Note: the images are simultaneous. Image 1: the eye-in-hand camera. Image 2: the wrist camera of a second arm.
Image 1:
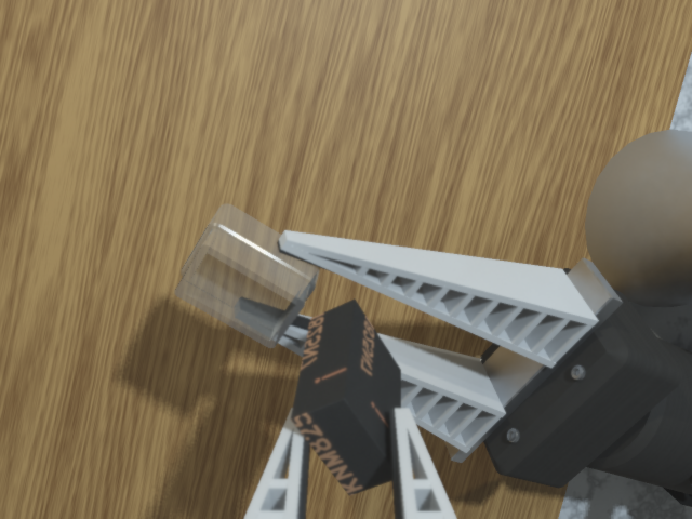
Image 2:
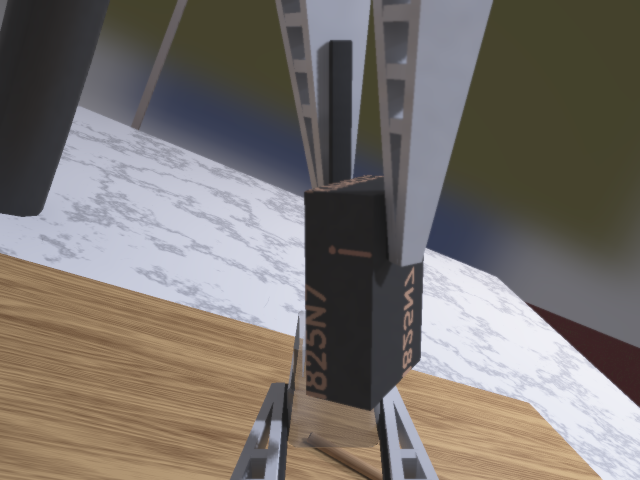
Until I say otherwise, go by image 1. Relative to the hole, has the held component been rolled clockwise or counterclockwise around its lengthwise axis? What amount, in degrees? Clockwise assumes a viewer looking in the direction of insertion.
Clockwise, 28°
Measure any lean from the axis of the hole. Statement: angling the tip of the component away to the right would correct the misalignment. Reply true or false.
true
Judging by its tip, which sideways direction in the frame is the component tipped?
Left
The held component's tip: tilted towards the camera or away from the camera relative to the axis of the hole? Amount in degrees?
Towards, 1°
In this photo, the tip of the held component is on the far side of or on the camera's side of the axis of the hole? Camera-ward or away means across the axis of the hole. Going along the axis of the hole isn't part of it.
Far side
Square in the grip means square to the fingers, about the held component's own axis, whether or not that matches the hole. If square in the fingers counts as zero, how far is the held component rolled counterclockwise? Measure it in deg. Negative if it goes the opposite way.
30
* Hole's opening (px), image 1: (239, 298)
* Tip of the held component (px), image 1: (356, 343)
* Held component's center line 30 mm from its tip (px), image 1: (349, 420)
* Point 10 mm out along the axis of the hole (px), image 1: (230, 318)
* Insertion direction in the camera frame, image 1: [0.09, -0.46, 0.88]
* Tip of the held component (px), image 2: (366, 377)
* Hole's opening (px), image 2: (333, 328)
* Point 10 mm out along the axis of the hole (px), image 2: (333, 290)
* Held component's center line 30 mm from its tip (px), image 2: (368, 233)
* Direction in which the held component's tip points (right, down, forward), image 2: [0.00, 0.98, 0.21]
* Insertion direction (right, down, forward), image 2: [0.00, 0.98, 0.18]
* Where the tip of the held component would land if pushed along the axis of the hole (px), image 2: (366, 380)
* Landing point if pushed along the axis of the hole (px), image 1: (356, 342)
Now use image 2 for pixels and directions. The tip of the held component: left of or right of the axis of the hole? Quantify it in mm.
Right, 8 mm
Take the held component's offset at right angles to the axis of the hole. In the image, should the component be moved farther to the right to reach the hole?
No
